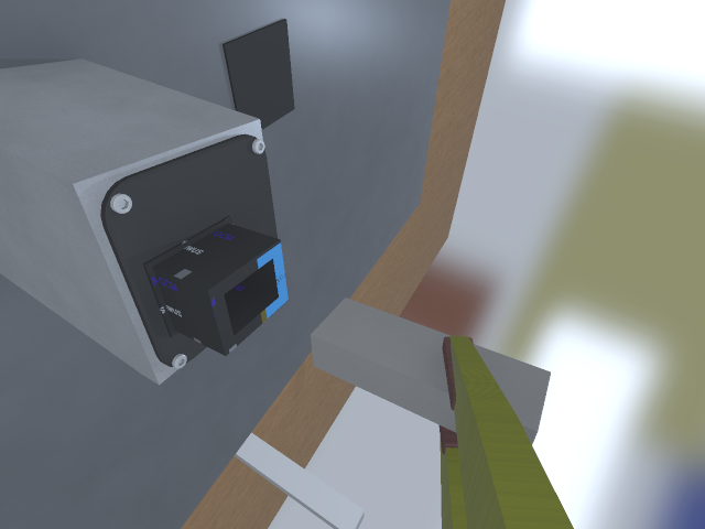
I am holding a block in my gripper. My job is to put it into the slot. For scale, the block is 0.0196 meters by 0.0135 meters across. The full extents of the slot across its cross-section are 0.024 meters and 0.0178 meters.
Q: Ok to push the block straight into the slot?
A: Yes. It's lined up and straight, so slide it straight in.

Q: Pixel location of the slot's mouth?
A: (253, 296)

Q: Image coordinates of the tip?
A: (329, 330)

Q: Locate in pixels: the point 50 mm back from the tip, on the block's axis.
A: (487, 396)

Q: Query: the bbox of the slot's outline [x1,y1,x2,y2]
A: [223, 258, 278, 336]

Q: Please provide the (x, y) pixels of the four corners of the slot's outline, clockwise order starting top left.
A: (223, 294), (273, 258), (278, 297), (233, 336)

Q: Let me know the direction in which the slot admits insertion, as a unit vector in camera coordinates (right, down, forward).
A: [-0.86, -0.27, 0.42]

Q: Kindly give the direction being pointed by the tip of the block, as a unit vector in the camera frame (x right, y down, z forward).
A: [-0.86, -0.28, 0.42]

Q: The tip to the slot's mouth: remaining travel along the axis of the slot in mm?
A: 31 mm

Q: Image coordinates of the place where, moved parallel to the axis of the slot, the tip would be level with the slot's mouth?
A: (254, 300)
